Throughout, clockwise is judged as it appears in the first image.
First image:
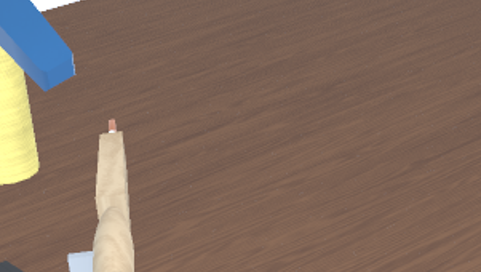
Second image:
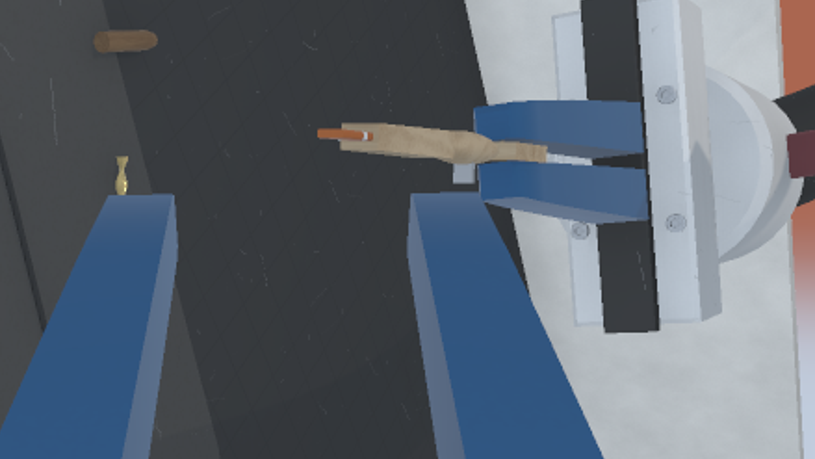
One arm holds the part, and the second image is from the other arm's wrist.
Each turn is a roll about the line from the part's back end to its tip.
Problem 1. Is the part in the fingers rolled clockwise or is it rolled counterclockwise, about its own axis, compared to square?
counterclockwise
